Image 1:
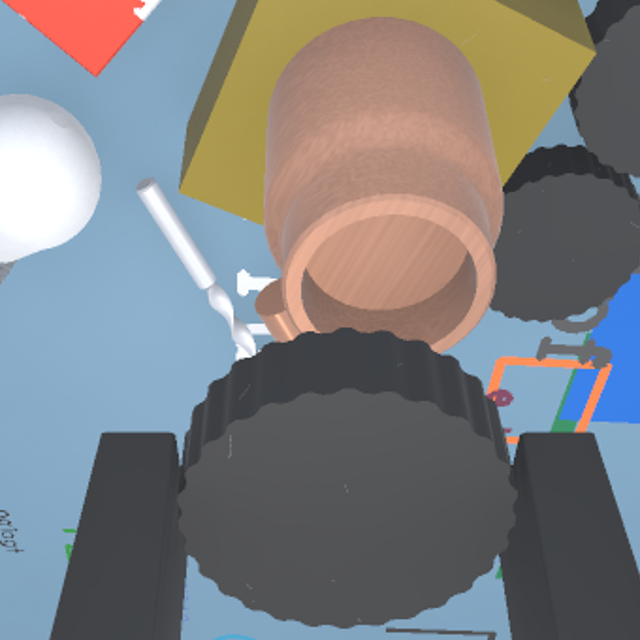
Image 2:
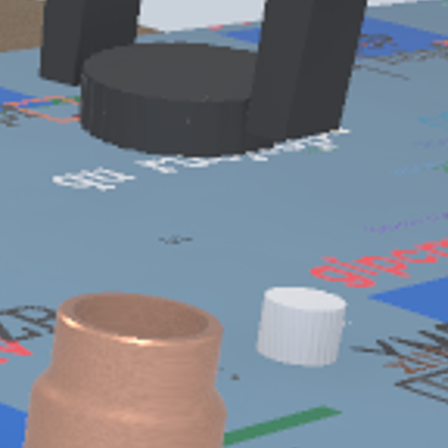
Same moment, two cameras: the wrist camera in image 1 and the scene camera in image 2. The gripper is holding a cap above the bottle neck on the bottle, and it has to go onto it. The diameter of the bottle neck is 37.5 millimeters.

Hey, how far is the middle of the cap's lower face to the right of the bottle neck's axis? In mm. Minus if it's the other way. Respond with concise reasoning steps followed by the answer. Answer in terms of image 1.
Leading end at (343,460), bottle neck at (388,290)
Gap along the axis ≈ 47.0 mm
Pushed straight on, it lands at (336,253)
Its miss has a component of 49.4 px to the left
Scale that way ≈ 5.83 px/mm
Offset = 49.4 / 5.83 = 8.5 mm
Final answer: -8.5

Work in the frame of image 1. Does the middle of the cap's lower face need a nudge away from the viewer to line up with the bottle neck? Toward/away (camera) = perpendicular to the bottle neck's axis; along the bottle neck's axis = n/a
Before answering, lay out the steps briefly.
Image 1: leading end at (343,460), bottle neck at (388,290)
Image 2: leading end at (183,125), bottle neck at (140,316)
Let g be the gap along the axis, d the offset away from image 1's camera, and s the offset to the right in image 1
s ≈ -8.5 mm
In image 1 it looks 22.6 mm out along the axis: 0.63 g + 0.78 d + 0.03 s = 22.6
In image 2 it looks 41.8 mm out along the axis: 0.96 g + 0.25 d + 0.13 s = 41.8
Solving: g = 46.9 mm, d = -8.6 mm
Final answer: Yes

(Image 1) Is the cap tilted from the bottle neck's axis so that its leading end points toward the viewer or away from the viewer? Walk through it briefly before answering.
Leading end at (343,460)
10 mm back along its center line: (346,511)
If it were straight, that would be at (345,516)
The difference has a component of 4.6 px toward the viewer
At about 4.7 px/mm, that's 4.6 / 4.7 = 1.0 mm
Its rear end leans asin(1.0 / 10) = 6° that way, so its leading end points away from the viewer
Final answer: Away
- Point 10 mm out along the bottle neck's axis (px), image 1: (391,328)
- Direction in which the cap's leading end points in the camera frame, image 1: [0.00, -0.72, 0.69]
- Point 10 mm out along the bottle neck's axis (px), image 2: (146,273)
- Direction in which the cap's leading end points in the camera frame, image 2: [-0.01, 0.89, 0.45]
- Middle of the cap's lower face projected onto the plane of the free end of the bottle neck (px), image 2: (154,332)

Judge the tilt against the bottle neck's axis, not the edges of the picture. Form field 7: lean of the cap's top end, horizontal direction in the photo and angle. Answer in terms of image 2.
Left, 3°

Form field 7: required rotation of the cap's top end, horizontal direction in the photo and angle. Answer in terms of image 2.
Right, 3°
